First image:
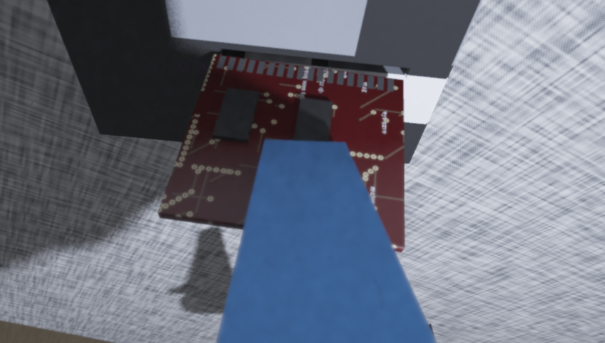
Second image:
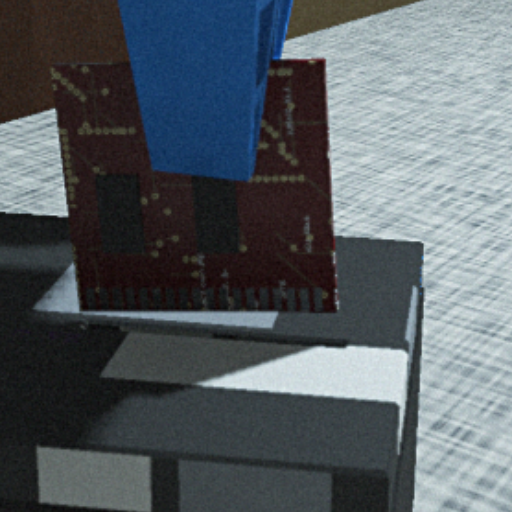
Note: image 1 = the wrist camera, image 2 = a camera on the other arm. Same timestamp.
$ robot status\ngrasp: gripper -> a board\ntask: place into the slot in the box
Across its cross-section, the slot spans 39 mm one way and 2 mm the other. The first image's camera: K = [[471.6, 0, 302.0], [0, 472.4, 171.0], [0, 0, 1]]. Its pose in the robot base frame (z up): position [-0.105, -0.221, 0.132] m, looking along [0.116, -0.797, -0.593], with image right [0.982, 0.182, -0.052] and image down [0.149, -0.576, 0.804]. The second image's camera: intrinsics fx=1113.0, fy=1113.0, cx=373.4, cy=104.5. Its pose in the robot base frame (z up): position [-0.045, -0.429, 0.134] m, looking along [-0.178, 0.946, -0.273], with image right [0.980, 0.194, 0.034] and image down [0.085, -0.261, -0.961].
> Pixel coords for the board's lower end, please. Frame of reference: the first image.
[308, 69]
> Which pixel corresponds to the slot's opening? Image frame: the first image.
[313, 63]
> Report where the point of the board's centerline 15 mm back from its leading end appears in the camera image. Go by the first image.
[298, 123]
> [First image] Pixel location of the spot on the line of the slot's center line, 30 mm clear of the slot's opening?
[307, 181]
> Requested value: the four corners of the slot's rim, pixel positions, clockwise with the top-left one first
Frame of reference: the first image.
[220, 50], [407, 69], [404, 76], [220, 57]
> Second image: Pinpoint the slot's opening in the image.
[214, 333]
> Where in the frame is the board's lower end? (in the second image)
[208, 310]
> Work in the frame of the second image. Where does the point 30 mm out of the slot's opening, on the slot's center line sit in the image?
[213, 140]
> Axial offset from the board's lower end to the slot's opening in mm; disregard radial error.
3.1 mm
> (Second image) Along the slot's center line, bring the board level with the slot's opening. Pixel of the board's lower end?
[208, 329]
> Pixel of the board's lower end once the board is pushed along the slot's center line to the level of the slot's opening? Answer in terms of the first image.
[309, 59]
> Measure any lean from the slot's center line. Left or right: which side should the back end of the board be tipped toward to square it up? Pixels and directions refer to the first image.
Right
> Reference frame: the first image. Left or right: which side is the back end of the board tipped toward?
Left
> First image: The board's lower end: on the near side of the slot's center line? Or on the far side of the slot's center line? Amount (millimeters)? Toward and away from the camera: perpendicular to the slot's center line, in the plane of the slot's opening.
near side, 1.2 mm
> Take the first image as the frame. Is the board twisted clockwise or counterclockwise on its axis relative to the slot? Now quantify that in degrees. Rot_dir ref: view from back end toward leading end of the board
counterclockwise, 1.4°
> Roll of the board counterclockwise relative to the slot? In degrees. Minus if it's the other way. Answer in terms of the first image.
1.4
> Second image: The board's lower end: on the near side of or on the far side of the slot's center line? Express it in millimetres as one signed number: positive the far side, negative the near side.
1.4
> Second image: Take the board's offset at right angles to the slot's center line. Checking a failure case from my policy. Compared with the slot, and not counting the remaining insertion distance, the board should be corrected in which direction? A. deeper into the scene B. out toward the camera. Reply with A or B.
B
